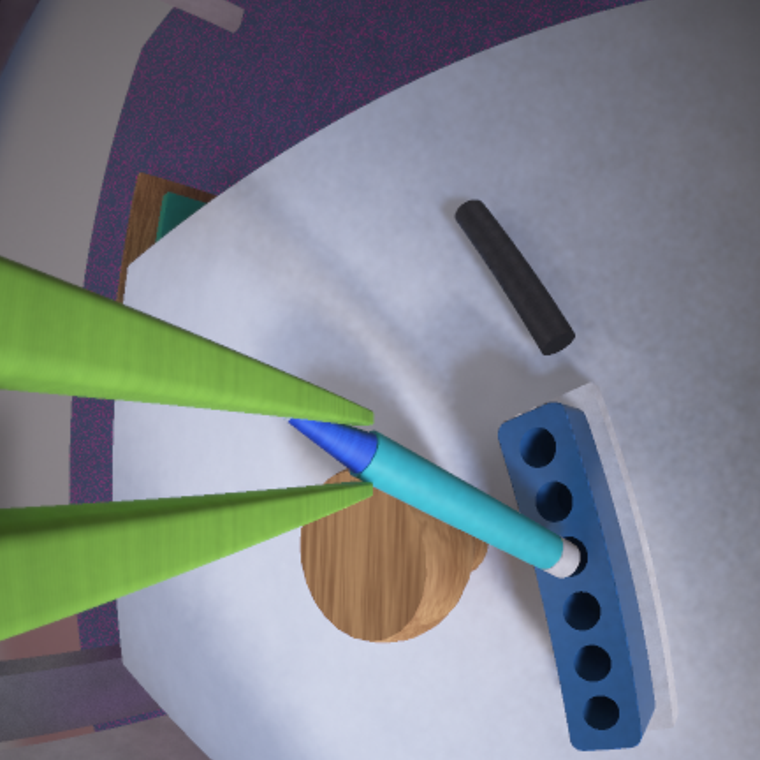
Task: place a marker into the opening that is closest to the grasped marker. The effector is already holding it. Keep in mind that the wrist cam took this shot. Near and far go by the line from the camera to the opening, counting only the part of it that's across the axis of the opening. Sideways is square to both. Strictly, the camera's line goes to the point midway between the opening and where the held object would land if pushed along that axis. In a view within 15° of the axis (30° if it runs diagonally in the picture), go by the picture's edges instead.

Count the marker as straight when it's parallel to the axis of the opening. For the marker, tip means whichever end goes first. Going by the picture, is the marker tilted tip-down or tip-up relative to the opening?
tip-down
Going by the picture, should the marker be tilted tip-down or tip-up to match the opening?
tip-up
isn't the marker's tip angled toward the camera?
yes
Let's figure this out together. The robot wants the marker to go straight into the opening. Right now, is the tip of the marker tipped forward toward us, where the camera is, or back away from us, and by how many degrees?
Forward toward us, 2 degrees.
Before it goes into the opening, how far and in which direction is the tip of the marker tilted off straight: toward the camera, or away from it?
2° toward the camera
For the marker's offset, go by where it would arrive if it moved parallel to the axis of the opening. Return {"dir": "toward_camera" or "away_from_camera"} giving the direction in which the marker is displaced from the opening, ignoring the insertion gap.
{"dir": "toward_camera"}
